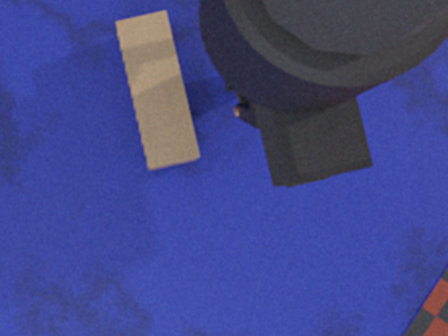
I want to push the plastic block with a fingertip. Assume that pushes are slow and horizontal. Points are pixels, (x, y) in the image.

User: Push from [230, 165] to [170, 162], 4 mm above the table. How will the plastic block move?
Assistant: It slides, and turns clockwise by about 35° (seen from above).
